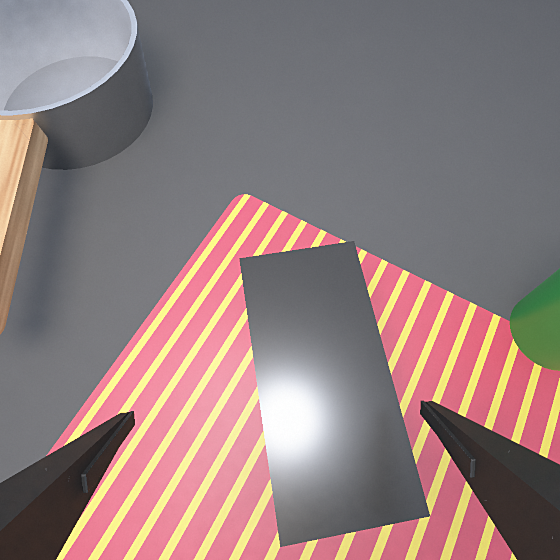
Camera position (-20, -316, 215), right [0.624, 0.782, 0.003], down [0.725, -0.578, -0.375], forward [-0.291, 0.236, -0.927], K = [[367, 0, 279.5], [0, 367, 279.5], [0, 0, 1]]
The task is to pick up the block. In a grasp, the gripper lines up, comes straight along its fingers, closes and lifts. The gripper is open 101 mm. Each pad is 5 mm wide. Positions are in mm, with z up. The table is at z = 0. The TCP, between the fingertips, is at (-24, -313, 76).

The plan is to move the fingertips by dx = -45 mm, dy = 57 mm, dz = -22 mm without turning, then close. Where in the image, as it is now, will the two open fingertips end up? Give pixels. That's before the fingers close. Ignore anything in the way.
(208, 260) and (418, 254)

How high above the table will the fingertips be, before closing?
55 mm

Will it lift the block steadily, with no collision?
No.

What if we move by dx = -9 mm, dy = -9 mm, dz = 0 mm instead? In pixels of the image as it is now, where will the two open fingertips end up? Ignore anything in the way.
(100, 414) and (385, 403)

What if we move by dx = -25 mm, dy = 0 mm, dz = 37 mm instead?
(39, 337) and (400, 325)
